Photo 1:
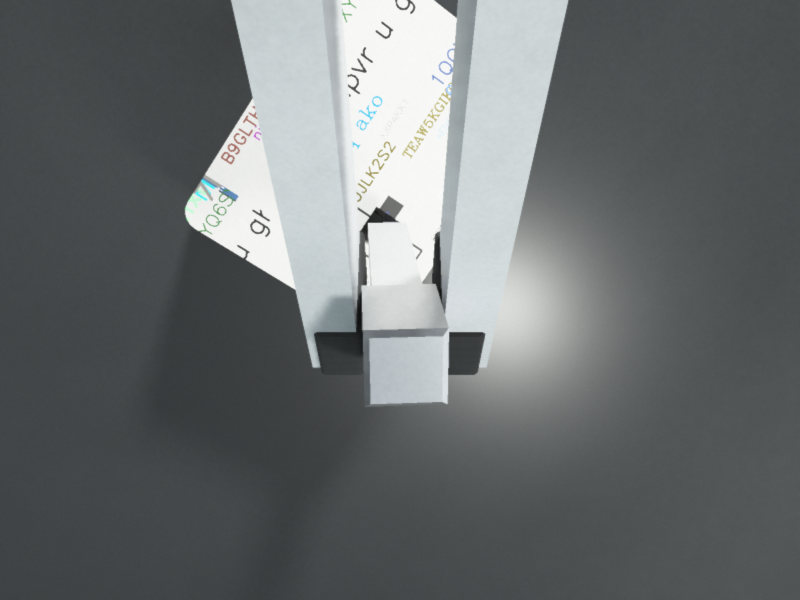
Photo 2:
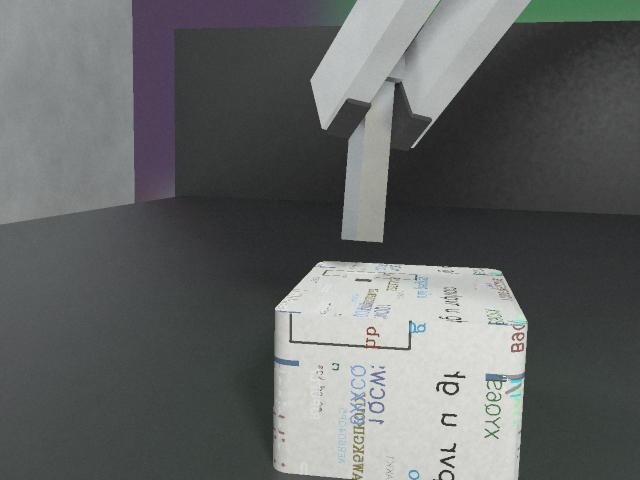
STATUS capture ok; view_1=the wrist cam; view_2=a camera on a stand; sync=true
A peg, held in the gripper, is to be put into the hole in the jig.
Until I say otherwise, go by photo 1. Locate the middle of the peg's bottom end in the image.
(387, 241)
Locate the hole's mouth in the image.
(381, 233)
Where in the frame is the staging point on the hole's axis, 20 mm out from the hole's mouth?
(392, 247)
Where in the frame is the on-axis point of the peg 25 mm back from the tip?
(392, 272)
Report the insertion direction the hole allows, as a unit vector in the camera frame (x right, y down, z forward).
[-0.16, -0.26, 0.95]
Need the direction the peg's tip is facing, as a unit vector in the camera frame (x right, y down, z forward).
[-0.06, -0.35, 0.93]
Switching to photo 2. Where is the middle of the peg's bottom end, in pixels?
(361, 240)
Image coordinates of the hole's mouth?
(360, 275)
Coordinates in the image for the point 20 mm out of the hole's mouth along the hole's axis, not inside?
(362, 214)
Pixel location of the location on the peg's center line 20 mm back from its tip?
(366, 179)
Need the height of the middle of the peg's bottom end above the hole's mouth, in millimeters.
11.6
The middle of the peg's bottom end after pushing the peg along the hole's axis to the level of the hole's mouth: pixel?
(360, 275)
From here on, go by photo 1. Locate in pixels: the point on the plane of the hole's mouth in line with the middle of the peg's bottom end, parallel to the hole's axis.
(381, 233)
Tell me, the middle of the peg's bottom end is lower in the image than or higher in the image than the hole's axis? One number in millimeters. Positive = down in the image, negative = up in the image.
0.1
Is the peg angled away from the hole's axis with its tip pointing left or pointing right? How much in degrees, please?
6° right
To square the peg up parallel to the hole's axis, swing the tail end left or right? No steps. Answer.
right
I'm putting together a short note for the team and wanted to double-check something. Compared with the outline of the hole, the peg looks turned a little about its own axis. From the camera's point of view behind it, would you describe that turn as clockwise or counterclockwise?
Counterclockwise
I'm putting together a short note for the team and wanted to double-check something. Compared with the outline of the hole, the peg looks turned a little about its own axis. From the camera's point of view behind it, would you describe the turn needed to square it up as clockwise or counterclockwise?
Clockwise
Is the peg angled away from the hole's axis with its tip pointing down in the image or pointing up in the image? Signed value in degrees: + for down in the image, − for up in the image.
-5
